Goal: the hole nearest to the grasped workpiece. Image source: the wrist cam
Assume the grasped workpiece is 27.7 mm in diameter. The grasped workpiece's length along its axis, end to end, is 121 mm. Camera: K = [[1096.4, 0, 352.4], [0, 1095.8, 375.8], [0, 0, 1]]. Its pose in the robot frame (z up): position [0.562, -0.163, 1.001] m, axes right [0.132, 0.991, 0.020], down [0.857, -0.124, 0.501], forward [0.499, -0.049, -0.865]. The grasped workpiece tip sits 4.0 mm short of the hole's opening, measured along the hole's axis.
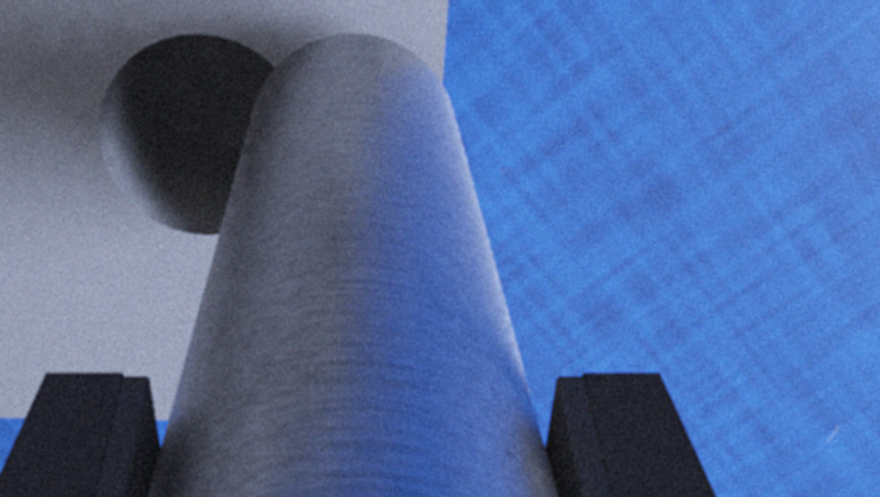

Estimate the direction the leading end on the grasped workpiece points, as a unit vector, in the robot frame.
[0.00, 0.02, -1.00]
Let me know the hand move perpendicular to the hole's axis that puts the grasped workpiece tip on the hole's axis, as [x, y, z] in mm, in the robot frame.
[-0.8, -21.0, 0.0]
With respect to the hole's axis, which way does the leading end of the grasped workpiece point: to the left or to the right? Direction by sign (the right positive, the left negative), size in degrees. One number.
1
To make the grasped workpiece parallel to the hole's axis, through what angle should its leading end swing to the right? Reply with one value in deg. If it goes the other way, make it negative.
-1
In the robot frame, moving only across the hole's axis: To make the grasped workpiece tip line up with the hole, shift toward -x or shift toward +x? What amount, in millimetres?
-x, 0.8 mm
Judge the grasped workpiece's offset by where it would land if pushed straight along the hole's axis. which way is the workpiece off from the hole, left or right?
right
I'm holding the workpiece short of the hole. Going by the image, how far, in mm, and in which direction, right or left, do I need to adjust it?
20.3 mm, left
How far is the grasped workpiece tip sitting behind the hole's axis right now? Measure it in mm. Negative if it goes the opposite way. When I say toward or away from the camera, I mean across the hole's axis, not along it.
-5.2
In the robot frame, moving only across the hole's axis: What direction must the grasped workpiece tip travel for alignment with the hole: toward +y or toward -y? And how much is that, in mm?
-y, 21.0 mm
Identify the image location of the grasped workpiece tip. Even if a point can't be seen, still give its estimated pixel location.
[352, 133]
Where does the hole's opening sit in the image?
[202, 139]
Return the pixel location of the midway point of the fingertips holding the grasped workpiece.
[352, 470]
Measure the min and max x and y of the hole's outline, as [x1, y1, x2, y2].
[98, 34, 305, 234]
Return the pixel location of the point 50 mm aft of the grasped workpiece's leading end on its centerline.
[352, 293]
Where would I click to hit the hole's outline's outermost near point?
[212, 35]
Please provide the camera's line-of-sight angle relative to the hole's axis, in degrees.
19°
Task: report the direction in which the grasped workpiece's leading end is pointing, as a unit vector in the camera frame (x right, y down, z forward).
[0.00, -0.50, 0.87]
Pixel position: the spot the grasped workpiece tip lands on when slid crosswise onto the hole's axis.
[200, 148]
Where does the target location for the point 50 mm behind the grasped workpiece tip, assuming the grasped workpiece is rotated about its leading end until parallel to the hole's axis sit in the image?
[363, 293]
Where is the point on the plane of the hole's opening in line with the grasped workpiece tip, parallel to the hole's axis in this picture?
[352, 124]
